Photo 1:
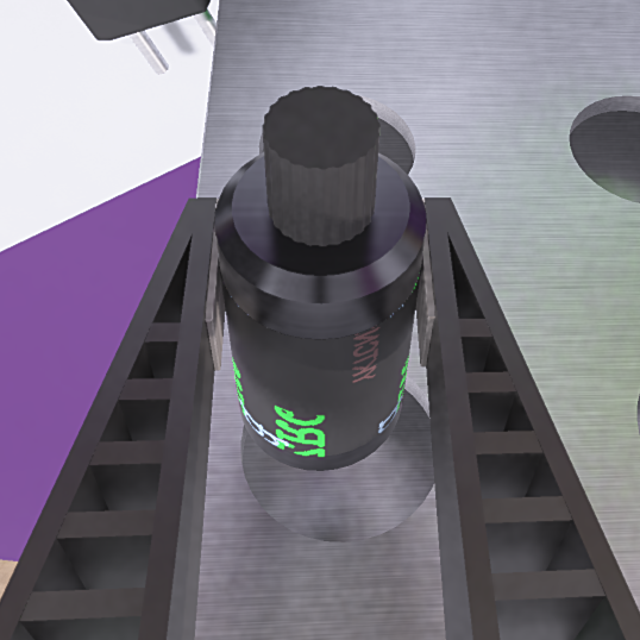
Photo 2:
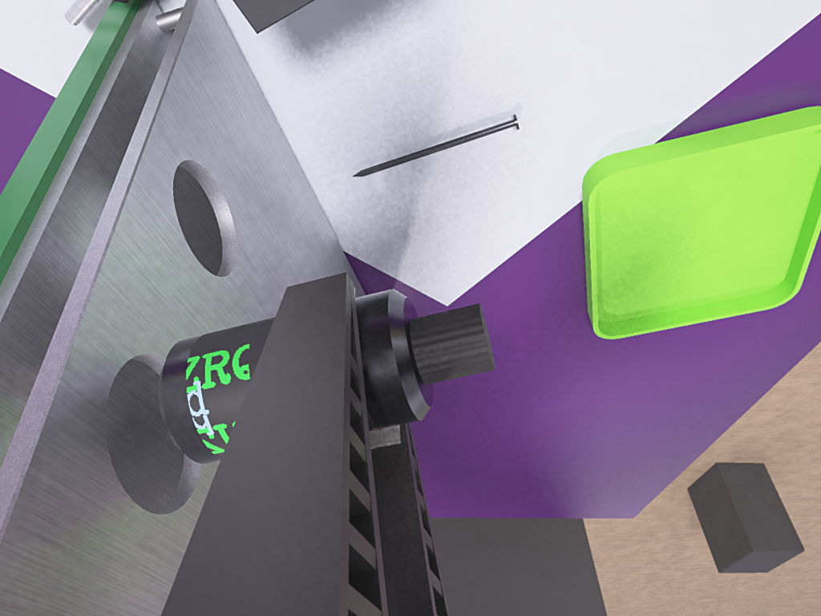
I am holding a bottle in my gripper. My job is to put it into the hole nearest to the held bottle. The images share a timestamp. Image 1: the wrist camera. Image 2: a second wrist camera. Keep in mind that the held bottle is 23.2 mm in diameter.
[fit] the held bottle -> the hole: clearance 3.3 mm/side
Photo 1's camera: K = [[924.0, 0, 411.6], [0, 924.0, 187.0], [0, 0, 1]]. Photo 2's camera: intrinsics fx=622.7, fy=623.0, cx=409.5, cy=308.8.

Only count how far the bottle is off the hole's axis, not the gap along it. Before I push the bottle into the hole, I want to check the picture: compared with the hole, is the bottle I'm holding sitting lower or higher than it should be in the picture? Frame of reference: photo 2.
higher
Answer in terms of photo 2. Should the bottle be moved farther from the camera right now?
Yes
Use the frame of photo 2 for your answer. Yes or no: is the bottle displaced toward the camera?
Yes
